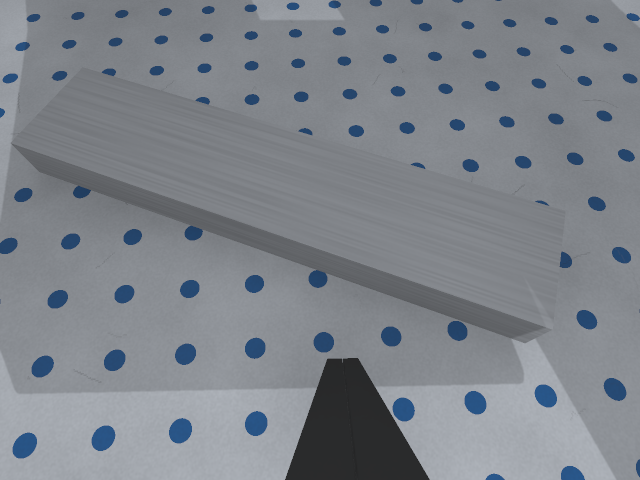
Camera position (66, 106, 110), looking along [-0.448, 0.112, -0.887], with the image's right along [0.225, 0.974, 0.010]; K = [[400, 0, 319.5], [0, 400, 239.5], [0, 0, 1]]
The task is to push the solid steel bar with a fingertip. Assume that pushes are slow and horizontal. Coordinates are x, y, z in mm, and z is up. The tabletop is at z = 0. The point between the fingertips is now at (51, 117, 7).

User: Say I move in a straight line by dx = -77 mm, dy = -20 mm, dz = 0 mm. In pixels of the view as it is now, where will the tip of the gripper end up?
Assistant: (224, 148)

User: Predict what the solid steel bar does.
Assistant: It slides, and turns clockwise by about 10° (seen from above).

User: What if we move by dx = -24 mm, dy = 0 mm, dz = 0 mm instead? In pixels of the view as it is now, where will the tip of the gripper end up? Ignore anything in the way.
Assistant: (320, 282)
